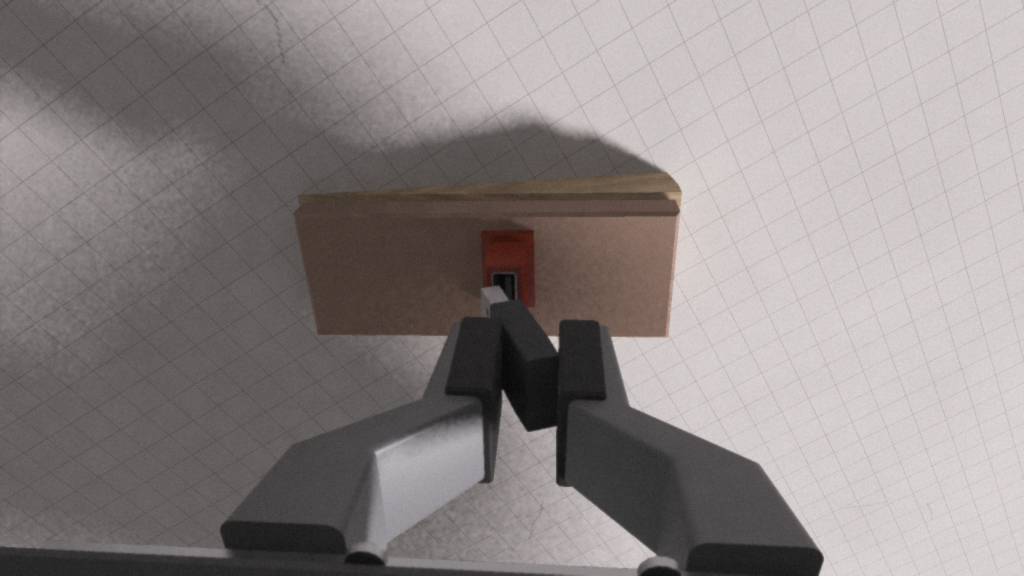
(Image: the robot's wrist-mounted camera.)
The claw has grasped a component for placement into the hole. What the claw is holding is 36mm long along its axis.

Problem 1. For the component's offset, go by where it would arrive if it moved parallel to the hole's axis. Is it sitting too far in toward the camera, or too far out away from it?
Too far out away from it

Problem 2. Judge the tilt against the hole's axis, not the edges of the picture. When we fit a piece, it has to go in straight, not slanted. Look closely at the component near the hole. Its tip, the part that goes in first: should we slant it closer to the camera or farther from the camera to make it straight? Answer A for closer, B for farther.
A

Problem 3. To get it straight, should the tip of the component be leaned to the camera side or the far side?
Lean it 6° to the camera side.

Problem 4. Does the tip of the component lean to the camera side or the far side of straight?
It leans to the far side, by 6°.

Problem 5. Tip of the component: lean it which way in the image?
Right

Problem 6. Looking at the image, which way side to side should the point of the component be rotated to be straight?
Right

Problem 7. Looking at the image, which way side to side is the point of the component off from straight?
Left

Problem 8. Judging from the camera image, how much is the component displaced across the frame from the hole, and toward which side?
2.8 mm toward the left

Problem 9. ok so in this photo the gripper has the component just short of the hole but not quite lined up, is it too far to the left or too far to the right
too far to the left
